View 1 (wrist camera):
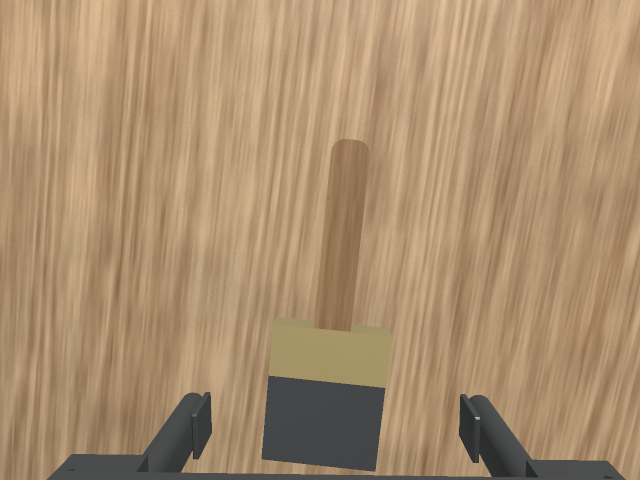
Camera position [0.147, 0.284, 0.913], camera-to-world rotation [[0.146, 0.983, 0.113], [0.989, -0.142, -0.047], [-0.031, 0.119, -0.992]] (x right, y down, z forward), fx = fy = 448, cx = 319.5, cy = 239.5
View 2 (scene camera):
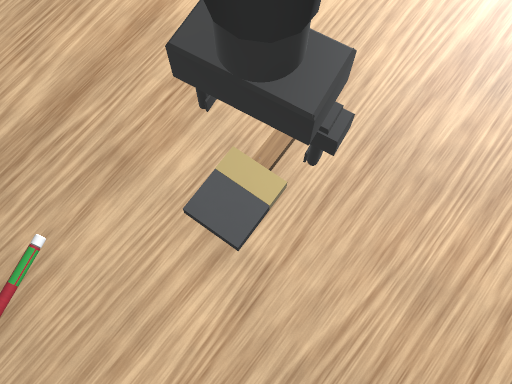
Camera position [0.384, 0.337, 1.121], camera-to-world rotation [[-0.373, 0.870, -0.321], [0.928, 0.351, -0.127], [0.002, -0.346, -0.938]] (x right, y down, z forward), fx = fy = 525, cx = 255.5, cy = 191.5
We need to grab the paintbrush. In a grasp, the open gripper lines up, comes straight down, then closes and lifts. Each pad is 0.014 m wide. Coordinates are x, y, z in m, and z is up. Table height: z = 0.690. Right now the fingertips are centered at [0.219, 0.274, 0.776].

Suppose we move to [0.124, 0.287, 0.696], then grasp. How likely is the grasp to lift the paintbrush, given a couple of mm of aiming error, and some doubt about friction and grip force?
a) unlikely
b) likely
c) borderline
c

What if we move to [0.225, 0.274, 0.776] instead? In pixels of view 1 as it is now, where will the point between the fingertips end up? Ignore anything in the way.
[338, 430]

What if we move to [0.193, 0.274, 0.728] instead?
[325, 299]

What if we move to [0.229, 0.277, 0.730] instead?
[345, 379]

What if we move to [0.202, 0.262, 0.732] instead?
[299, 325]
